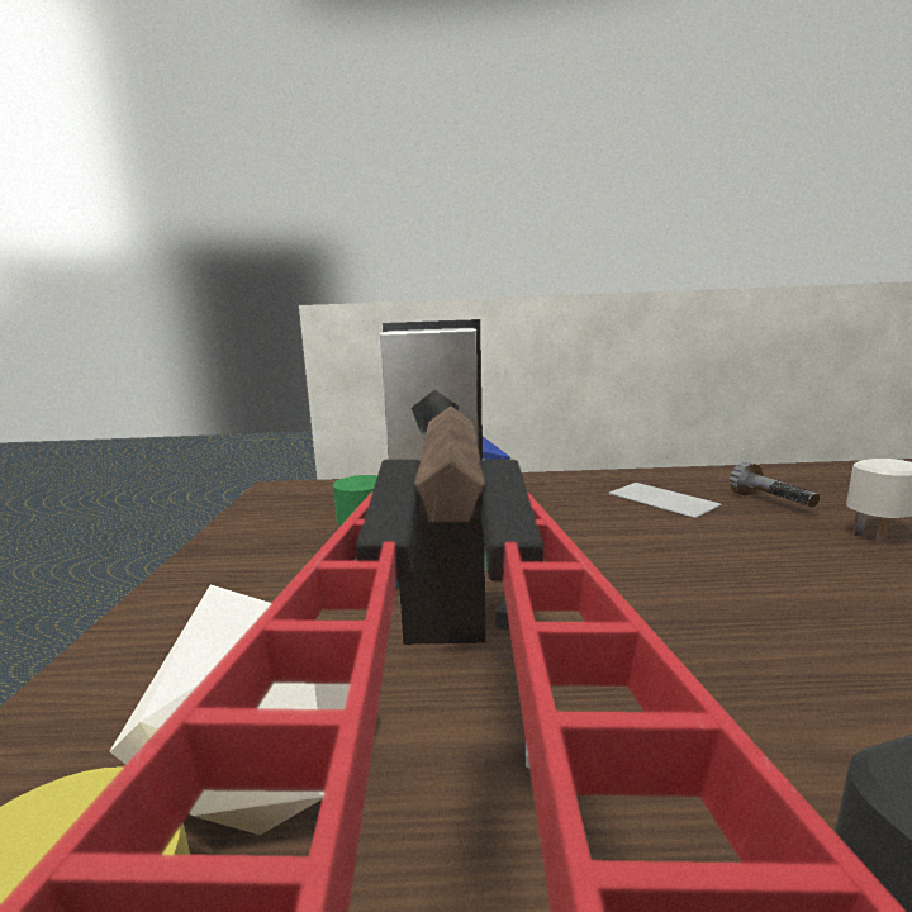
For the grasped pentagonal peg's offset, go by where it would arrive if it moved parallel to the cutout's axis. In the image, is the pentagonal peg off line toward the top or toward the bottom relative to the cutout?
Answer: Toward the bottom
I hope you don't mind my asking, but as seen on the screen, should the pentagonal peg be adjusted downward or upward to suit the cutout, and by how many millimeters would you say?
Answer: Upward, 4.2 mm
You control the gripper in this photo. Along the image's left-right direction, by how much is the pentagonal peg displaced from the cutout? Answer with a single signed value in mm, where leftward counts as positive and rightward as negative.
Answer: -4.7 mm
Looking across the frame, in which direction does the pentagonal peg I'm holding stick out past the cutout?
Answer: To the right.
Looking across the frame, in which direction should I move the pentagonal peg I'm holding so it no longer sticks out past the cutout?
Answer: To the left.
